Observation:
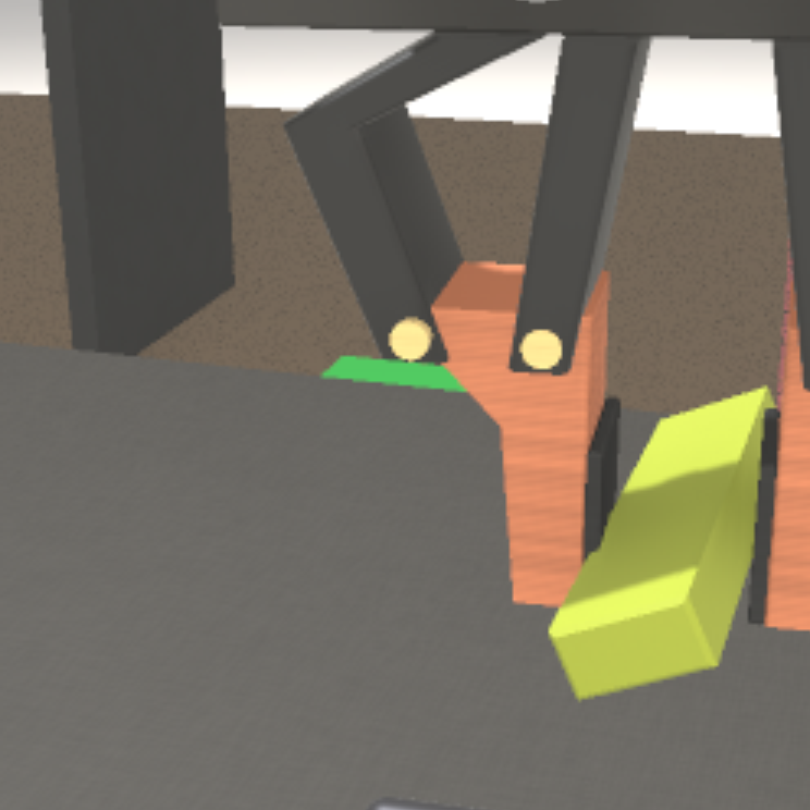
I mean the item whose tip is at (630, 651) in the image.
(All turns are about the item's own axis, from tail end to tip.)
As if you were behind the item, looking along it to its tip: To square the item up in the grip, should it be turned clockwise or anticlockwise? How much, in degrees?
24 degrees anticlockwise

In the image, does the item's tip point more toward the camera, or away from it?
Toward

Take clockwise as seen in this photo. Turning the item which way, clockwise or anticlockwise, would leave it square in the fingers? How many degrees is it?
24 degrees clockwise

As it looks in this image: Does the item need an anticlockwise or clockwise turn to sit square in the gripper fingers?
Clockwise

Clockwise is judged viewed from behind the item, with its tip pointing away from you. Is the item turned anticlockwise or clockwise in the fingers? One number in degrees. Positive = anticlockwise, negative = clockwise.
-24
